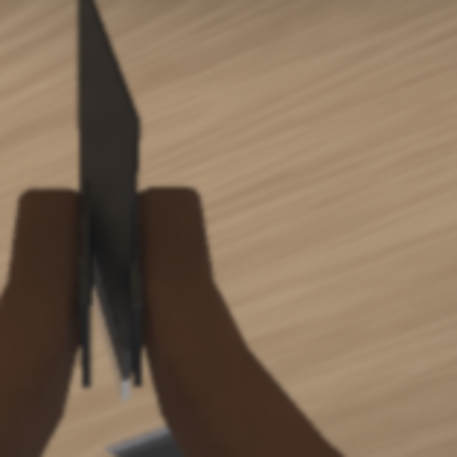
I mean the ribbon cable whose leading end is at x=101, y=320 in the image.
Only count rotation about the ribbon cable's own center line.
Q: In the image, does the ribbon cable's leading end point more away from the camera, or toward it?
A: Away
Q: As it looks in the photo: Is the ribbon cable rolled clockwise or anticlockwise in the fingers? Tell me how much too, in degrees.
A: 14° anticlockwise
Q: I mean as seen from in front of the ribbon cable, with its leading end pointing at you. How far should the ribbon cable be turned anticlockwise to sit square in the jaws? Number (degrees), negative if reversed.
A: 14
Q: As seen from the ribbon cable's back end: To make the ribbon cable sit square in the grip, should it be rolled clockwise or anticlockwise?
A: Clockwise
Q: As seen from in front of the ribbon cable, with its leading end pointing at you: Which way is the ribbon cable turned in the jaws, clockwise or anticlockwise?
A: Clockwise
